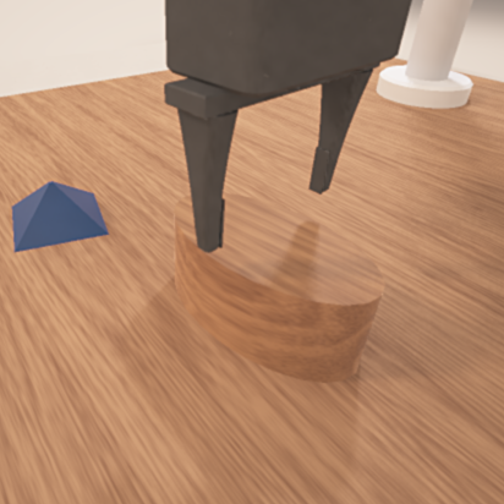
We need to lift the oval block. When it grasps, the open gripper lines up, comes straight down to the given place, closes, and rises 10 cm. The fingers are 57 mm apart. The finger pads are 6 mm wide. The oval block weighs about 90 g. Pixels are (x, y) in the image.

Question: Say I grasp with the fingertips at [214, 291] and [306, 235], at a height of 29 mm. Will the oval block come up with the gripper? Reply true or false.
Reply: true
